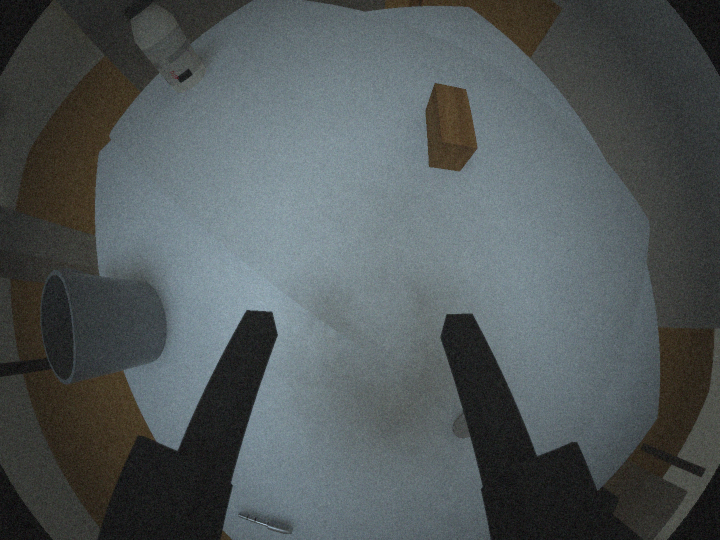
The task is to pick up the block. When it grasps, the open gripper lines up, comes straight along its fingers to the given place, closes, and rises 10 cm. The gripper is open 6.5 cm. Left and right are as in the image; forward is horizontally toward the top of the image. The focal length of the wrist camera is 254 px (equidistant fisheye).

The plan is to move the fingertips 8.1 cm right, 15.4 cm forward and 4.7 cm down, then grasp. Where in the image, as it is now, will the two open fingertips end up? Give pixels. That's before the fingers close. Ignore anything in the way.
[423, 100] and [498, 113]

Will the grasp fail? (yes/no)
no
